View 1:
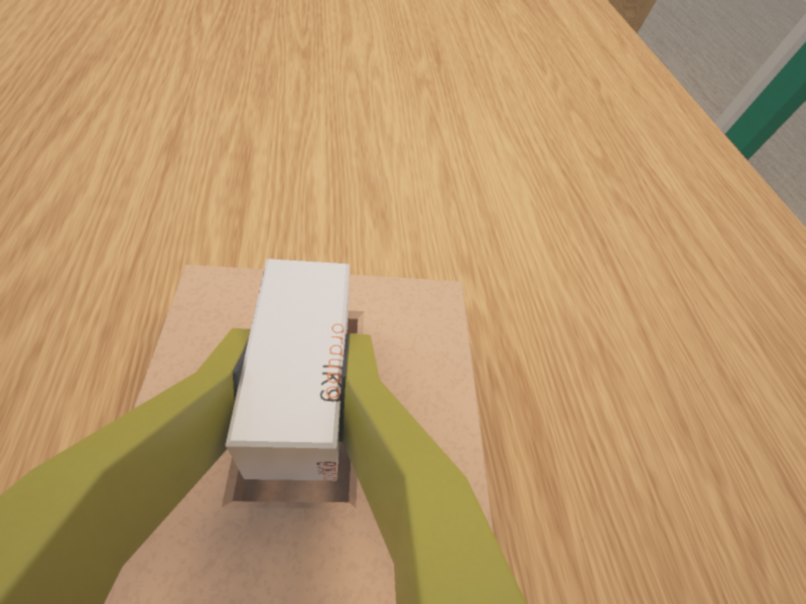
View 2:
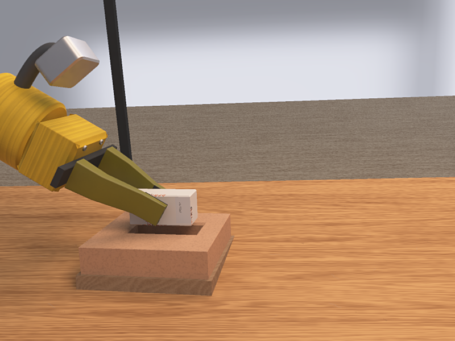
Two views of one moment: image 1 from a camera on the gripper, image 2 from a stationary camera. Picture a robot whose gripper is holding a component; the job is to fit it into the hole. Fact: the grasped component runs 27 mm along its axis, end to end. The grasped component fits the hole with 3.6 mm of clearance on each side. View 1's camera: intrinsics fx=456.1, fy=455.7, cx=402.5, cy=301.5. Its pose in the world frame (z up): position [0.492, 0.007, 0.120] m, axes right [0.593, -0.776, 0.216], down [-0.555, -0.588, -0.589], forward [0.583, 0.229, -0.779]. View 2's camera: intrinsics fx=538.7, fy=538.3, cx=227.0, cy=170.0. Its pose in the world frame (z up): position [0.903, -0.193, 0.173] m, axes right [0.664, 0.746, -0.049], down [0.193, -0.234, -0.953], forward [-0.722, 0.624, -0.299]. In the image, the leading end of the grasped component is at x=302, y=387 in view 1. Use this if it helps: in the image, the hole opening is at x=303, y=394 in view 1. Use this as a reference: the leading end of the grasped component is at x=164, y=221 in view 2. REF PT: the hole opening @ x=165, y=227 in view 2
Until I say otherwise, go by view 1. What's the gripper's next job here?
It's lined up and straight, so push it straight in.
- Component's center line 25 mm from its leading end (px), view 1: x=297, y=342
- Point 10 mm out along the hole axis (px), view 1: x=301, y=379
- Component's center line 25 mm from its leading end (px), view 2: x=162, y=193
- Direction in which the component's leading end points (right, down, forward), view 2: [0.03, 0.98, 0.20]
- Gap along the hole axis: 5.5 mm
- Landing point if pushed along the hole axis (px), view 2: x=164, y=227
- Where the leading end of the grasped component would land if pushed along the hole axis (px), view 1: x=304, y=395
